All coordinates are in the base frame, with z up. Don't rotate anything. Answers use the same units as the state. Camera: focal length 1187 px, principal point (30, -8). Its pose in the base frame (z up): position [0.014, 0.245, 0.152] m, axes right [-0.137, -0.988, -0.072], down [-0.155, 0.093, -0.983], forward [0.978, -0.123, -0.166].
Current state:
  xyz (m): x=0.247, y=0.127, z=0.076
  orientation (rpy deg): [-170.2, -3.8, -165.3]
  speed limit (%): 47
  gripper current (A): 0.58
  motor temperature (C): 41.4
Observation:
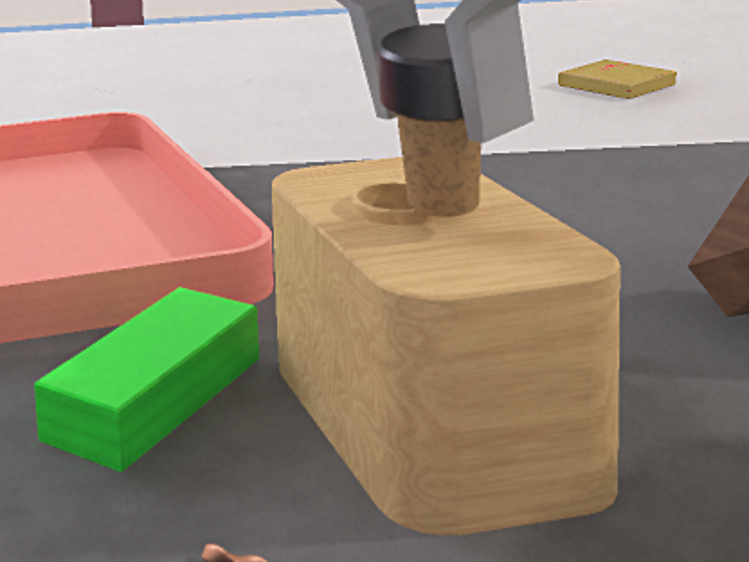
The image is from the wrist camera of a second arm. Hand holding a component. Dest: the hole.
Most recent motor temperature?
41.4 C
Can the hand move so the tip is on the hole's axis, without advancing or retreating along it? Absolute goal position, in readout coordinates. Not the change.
x=0.261, y=0.131, z=0.076
